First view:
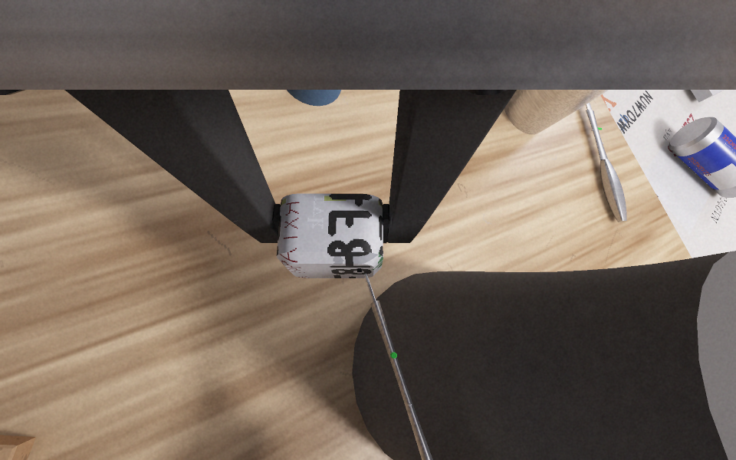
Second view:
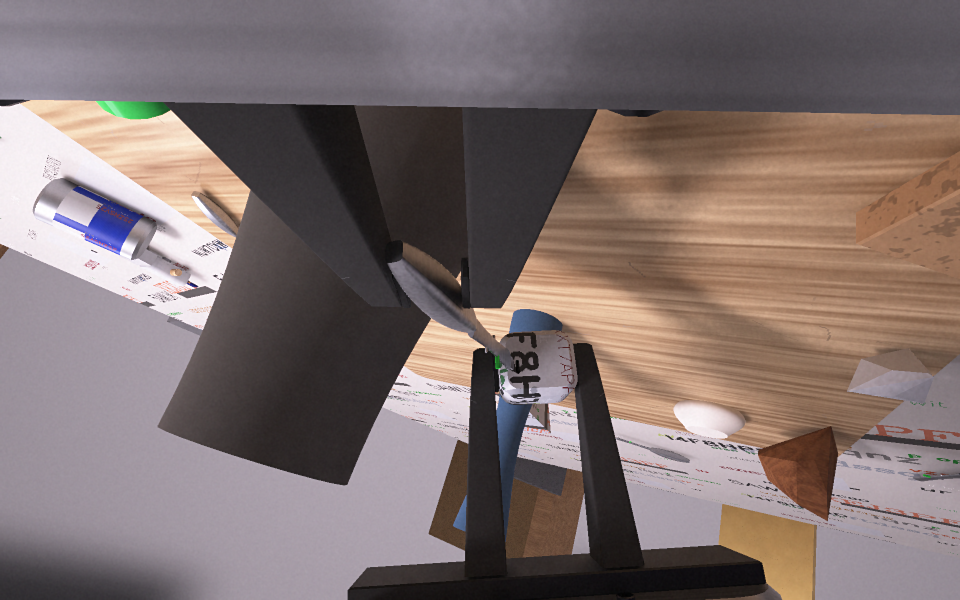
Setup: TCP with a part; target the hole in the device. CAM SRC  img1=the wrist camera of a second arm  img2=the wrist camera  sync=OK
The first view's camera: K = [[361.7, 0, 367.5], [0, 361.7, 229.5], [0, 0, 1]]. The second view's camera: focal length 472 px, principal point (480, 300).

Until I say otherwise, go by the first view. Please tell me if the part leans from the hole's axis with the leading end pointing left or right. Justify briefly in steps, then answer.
Leading end at (365, 274)
30 mm back along its center line: (409, 405)
If it were straight, that would be at (365, 413)
The difference has a component of 44.0 px right
At about 4.64 px/mm, that's 44.0 / 4.64 = 9.5 mm
Its tail end leans asin(9.5 / 30) = 18° that way, so its leading end points left
So: Left
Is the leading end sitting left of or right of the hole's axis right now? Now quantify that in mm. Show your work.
Leading end at (365, 274), hole at (359, 270)
Gap along the axis ≈ 1.0 mm
Pushed straight in, it lands at (365, 270)
Its miss has a component of 6.0 px right
Scale that way ≈ 4.16 px/mm
Offset = 6.0 / 4.16 = 1.4 mm
So: 1.4 mm right
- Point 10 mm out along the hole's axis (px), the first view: (359, 313)
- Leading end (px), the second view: (513, 364)
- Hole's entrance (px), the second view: (517, 366)
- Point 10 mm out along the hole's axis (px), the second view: (520, 358)
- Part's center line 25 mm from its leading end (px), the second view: (490, 343)
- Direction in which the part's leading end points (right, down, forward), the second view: [0.31, 0.35, 0.88]
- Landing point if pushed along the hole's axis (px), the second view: (513, 365)
